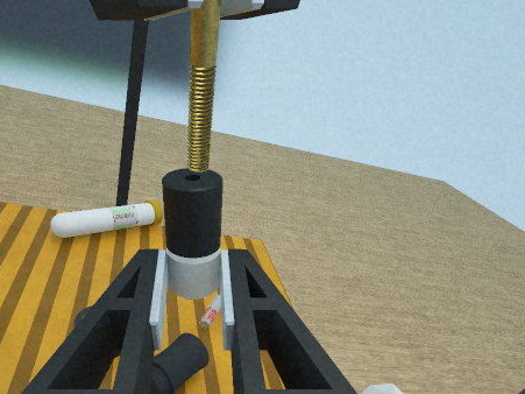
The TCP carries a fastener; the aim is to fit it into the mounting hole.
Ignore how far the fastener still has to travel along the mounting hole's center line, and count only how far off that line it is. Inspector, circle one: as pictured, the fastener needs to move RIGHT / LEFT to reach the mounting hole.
Left
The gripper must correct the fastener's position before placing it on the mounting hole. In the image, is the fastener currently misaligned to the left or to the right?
To the right
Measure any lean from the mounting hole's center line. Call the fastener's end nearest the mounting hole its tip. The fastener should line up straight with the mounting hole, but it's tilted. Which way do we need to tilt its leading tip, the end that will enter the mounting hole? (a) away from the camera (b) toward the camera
b
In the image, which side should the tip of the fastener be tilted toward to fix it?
Right
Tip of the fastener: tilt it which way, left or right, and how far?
3° to the right
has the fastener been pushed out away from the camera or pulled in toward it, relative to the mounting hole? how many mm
pulled in toward the camera, 25 mm
